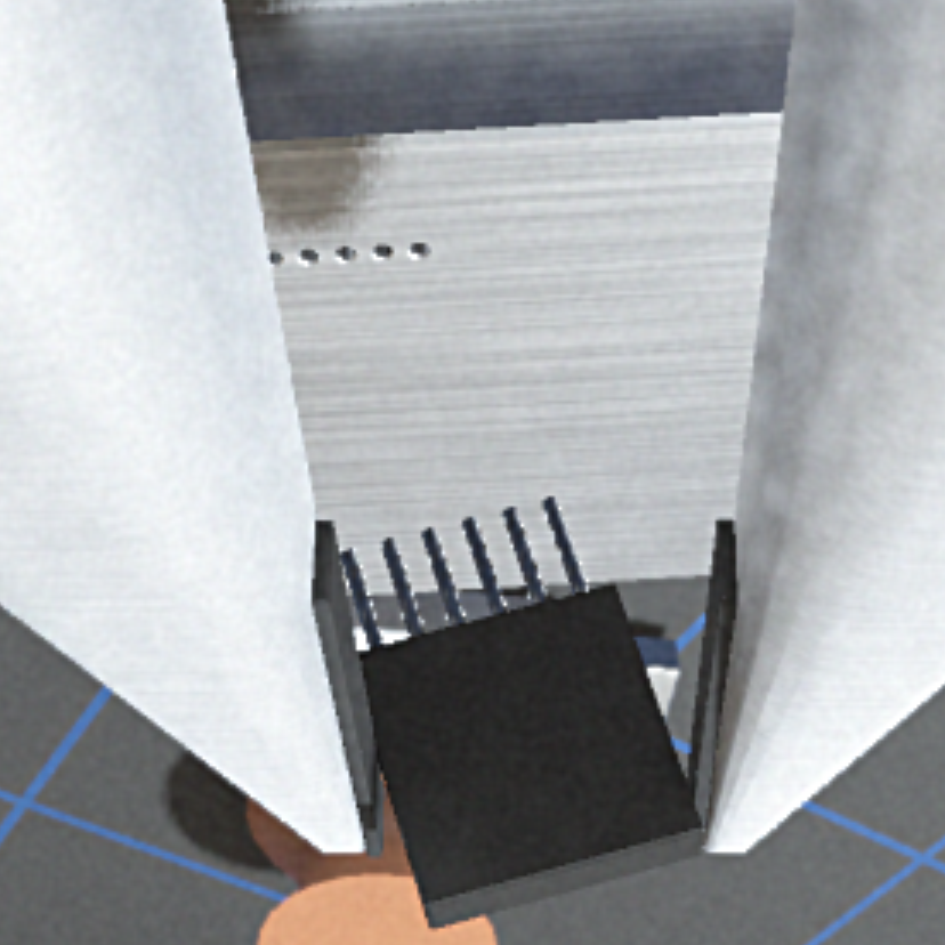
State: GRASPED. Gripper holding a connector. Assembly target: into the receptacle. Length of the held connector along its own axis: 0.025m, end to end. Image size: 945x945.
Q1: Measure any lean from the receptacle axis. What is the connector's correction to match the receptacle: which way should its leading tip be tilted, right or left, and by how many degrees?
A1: Right, 13.3 degrees
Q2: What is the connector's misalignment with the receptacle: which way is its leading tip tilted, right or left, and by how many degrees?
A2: Left, 13.3 degrees
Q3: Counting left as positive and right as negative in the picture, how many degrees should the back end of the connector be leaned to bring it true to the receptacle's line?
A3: 13.3°
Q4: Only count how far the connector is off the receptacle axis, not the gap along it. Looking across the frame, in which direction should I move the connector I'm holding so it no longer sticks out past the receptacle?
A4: To the left.
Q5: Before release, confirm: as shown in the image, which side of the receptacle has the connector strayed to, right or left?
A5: Right
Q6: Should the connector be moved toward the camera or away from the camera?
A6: away from the camera
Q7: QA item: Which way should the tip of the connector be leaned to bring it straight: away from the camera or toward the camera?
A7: The tip should be leaned 2.6° toward the camera.
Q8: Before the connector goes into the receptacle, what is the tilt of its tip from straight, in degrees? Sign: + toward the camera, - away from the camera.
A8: -2.6°
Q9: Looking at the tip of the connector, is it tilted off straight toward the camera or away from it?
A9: Away
